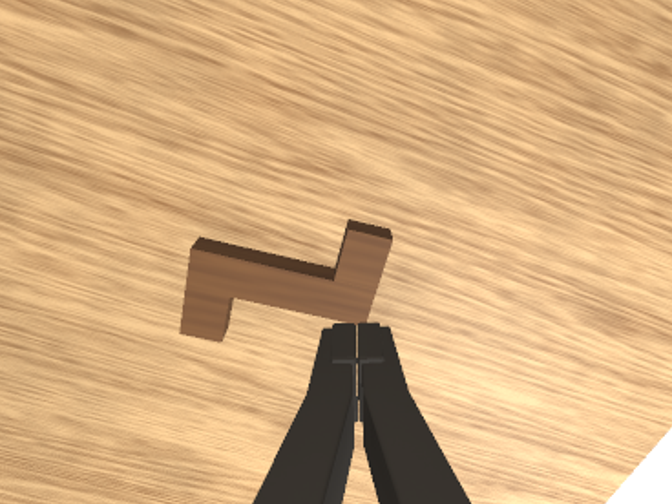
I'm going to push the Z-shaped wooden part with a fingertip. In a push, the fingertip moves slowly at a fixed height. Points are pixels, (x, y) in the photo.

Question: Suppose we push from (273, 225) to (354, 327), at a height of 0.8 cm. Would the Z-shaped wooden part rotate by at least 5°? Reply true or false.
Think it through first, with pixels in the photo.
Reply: In the photo, it goes mostly down.
The center of mass is at (283, 282).
The push's line passes right of the center of mass.
Pushing down, right of the center of mass, turns it clockwise.
Answer: true
